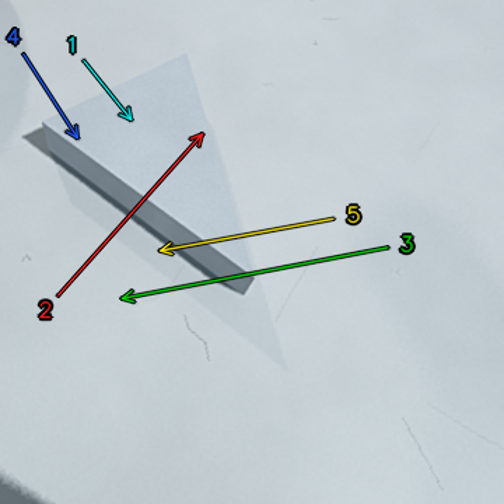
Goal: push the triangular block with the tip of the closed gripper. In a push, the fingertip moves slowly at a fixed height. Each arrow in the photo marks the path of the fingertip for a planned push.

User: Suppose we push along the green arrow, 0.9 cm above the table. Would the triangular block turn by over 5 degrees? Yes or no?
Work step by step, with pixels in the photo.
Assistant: The push goes from (388, 247) to (122, 298).
In the photo, it goes mostly left.
The center of mass is at (156, 156).
The push's line passes below the center of mass.
Pushing left, below the center of mass, turns it clockwise.
Answer: Yes
